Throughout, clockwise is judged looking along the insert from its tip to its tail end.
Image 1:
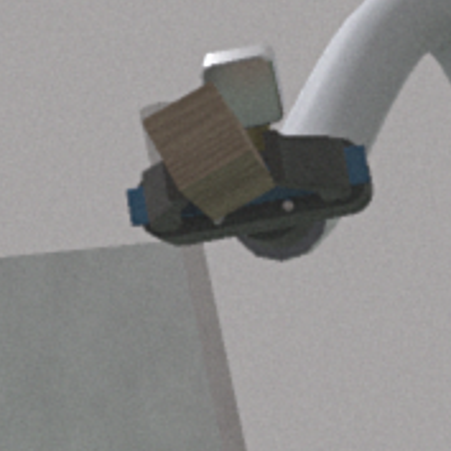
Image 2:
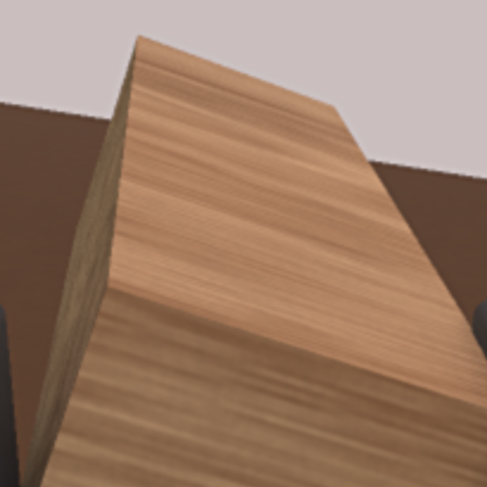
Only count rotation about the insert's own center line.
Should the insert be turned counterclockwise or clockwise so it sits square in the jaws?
Clockwise
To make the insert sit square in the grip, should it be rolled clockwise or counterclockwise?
Clockwise
